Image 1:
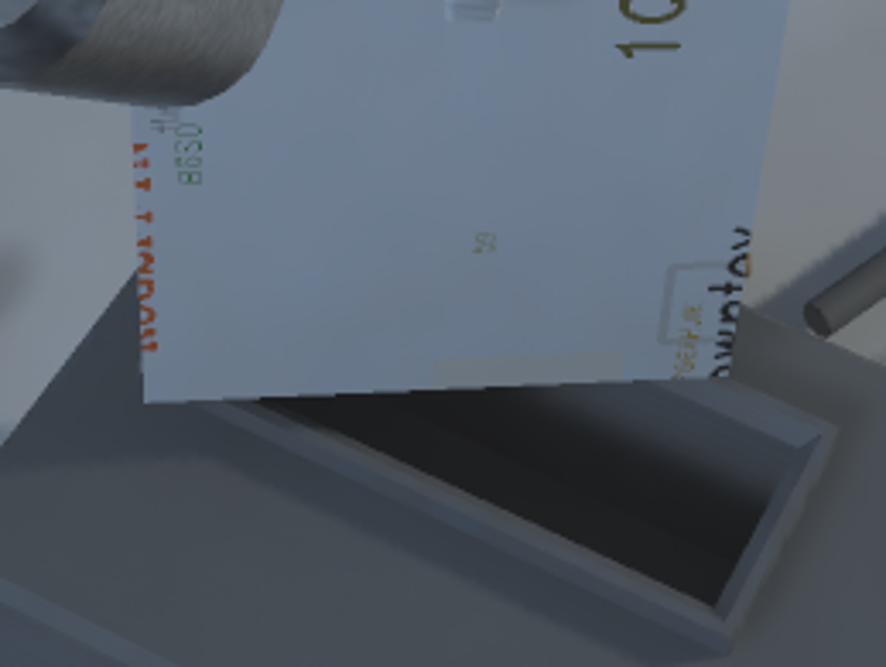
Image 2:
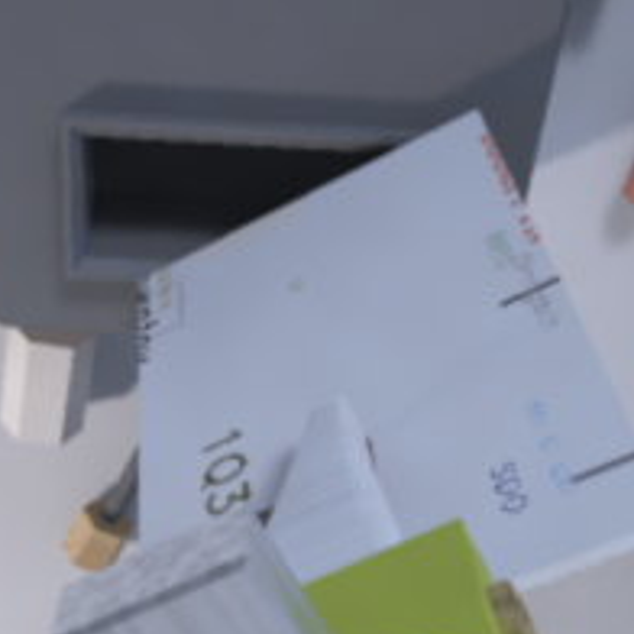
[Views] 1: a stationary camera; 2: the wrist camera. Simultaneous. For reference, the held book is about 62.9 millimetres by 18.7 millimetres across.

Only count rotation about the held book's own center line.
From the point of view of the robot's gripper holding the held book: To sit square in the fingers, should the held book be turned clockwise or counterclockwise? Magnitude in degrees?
0.2° counterclockwise
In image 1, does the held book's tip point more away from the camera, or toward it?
Away
